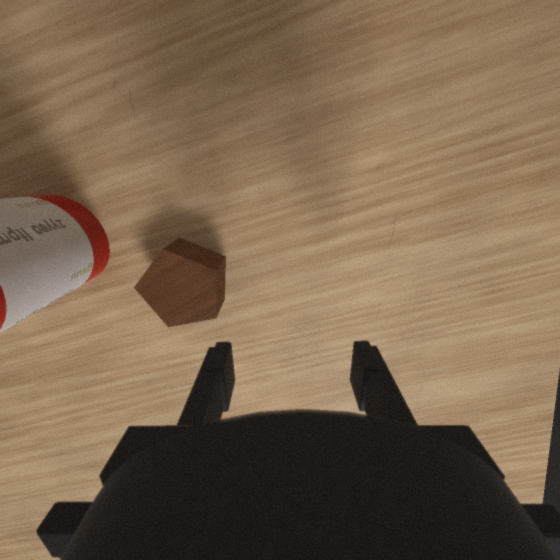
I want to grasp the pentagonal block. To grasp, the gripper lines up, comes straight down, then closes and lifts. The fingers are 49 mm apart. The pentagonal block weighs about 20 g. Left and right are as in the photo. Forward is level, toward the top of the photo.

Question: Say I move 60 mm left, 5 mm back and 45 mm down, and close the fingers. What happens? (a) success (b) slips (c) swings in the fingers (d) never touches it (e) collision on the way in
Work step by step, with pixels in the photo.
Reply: Open fingertips: [145, 315] and [229, 315]
Their height above the table: 17 mm
Way in: clear.
The fingers overlap it by 7 mm from their tips.
Width at the pads: 35 mm
Once gripped, the pads press on it about 20° from head-on.
Weight: about 20 g
Center of mass: [187, 283], 16 mm horizontally from the middle of where it's gripped
The pads can hold that.
Answer: a

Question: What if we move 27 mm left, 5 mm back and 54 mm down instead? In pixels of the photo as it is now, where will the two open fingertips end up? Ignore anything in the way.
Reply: [206, 308] and [286, 307]

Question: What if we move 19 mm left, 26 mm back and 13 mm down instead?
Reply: [203, 384] and [301, 384]

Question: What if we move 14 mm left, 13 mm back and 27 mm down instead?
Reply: [218, 347] and [310, 346]

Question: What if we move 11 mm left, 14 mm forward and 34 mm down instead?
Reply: [221, 296] and [316, 295]

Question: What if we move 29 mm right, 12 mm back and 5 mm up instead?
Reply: [302, 393] and [420, 393]

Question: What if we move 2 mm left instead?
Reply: [229, 361] and [347, 361]

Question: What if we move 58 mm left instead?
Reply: [97, 360] and [212, 359]
